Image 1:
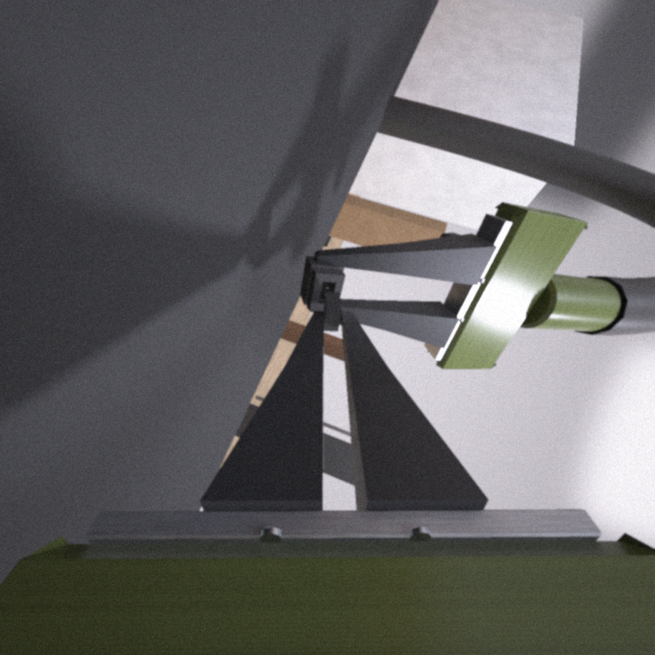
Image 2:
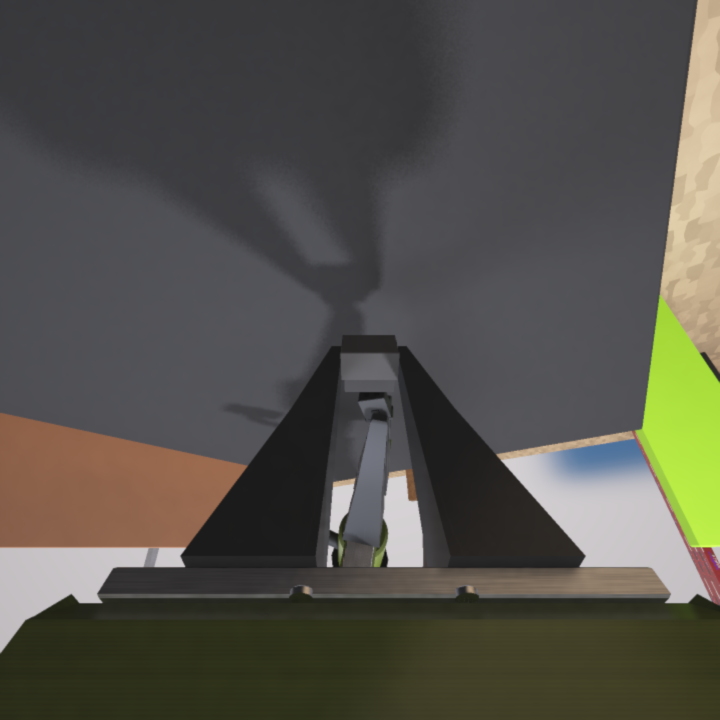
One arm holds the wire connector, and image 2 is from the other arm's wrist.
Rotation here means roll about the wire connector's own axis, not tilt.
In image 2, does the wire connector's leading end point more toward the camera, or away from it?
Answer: toward

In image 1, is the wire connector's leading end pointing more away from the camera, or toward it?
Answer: away

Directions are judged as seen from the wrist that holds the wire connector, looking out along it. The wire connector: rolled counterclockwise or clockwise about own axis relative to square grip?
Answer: clockwise
